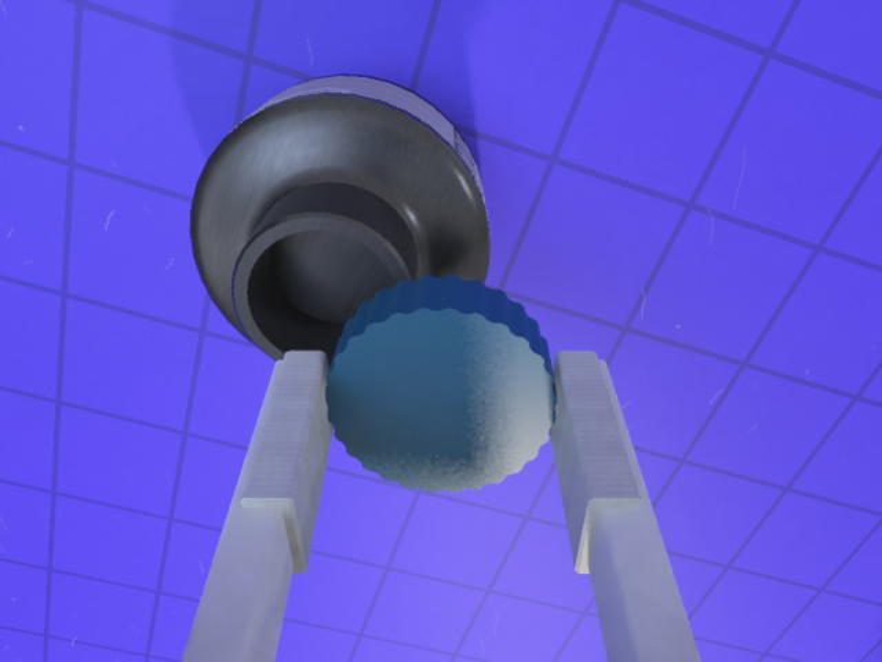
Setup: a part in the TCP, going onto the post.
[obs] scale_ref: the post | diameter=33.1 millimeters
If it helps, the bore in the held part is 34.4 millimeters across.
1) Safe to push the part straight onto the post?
Not yet. Swing the part's tail end 2.1 degrees to the right and 3.2 degrees toward the viewer, pivoting on its leading end. Shift the part 23 mm to the left and 9 mm toward the viewer. Then push it straight on.
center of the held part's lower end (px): (442, 370)
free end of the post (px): (323, 301)
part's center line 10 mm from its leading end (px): (440, 404)
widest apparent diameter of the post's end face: 179 px
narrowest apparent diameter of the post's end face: 155 px
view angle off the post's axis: 28.2 degrees
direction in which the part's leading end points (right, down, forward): [0.05, -0.53, 0.85]
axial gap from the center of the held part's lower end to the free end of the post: 3 mm
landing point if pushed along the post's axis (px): (442, 362)
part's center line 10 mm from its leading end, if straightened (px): (442, 402)
